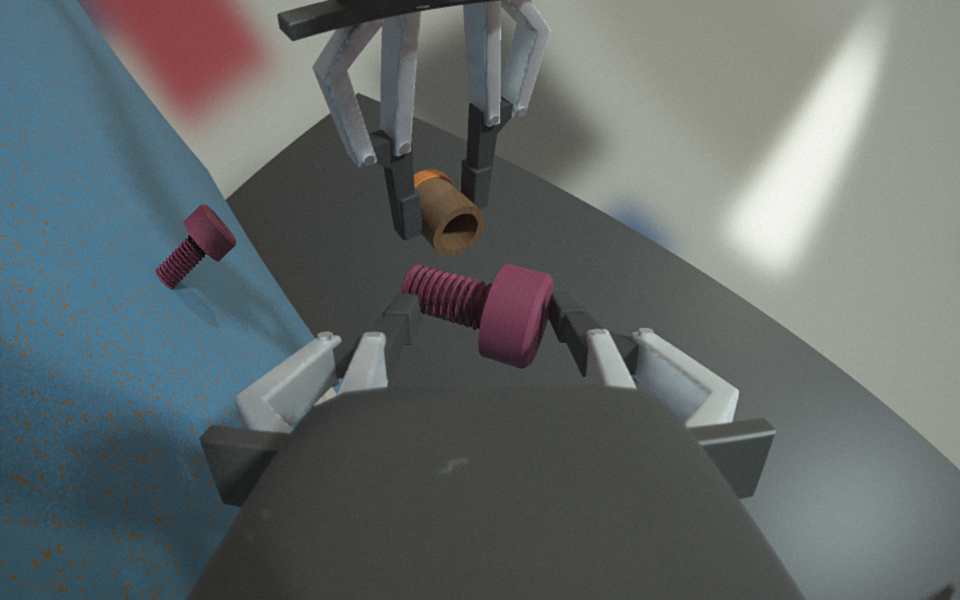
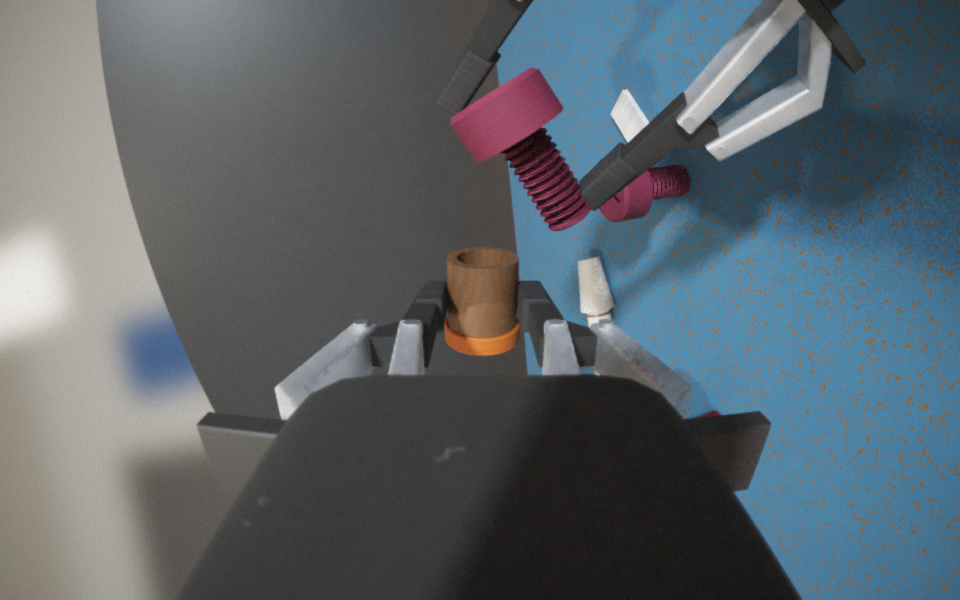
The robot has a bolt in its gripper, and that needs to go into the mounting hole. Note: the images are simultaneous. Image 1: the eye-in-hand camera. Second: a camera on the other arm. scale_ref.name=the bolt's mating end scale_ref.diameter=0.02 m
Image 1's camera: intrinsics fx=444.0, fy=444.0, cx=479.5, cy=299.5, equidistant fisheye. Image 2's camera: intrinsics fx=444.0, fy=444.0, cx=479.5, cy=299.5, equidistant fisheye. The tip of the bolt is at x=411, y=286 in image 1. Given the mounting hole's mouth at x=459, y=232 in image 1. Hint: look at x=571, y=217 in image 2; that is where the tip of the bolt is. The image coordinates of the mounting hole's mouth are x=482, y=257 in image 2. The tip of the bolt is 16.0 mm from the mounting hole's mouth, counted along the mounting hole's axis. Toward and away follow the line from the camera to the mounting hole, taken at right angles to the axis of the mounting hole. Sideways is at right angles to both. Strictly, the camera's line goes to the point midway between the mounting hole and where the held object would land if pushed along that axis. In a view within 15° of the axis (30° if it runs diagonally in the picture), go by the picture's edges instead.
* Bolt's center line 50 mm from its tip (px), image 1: x=524, y=318
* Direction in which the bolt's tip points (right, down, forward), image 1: [-0.92, -0.26, 0.28]
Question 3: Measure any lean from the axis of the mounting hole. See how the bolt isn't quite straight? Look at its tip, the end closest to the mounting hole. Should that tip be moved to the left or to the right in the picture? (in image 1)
Right
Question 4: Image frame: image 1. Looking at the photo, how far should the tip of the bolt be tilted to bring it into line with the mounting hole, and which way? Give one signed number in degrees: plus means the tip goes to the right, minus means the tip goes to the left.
31°
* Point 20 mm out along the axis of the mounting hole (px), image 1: x=483, y=256
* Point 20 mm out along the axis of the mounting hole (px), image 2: x=483, y=206
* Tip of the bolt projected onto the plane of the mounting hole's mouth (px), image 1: x=394, y=264
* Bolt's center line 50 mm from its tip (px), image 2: x=501, y=107
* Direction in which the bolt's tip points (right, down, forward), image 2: [0.55, 0.75, 0.36]
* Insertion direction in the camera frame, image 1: [-0.56, -0.63, 0.54]
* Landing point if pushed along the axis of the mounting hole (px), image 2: x=568, y=256
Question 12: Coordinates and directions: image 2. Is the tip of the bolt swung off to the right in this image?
Yes.
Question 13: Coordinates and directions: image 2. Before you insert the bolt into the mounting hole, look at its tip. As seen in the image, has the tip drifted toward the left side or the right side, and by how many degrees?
The right side, 33 degrees
